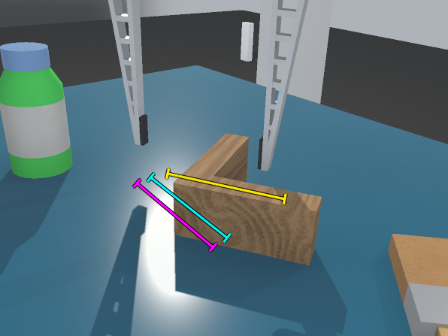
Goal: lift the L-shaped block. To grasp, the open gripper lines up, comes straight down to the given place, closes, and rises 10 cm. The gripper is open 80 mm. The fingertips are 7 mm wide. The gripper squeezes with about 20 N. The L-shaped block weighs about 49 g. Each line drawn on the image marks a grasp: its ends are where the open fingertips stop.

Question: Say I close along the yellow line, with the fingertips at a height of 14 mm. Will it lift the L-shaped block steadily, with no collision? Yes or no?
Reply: Yes
